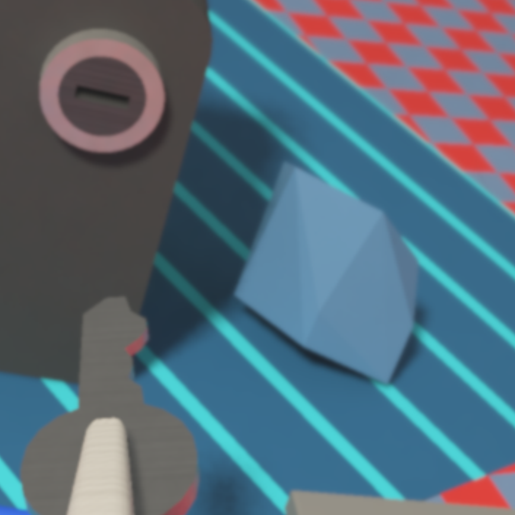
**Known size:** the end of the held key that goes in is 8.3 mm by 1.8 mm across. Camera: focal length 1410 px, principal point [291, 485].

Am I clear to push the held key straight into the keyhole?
Not yet. Tilt the held key's rear end 2° to the right and 4° toward the viewer, pivoting on its tip. Roll it 19° clockwise, as seen from its rear end. Shift the held key 1.5 mm to the left and 1.0 mm away from the viewer. Then guide it straight in.

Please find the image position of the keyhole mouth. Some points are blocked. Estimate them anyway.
[102, 97]

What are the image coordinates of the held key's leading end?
[116, 302]

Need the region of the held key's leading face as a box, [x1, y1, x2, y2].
[106, 296, 126, 308]

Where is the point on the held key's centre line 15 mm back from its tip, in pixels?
[113, 380]

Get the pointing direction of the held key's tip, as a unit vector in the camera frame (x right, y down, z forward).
[-0.06, -0.73, 0.68]

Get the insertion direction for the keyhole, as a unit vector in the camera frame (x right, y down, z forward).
[-0.10, -0.68, 0.72]

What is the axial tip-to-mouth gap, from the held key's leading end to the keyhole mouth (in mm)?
58.2 mm

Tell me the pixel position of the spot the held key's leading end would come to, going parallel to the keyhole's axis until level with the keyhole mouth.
[111, 91]

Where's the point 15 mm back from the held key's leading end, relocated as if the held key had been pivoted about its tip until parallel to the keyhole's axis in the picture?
[118, 373]
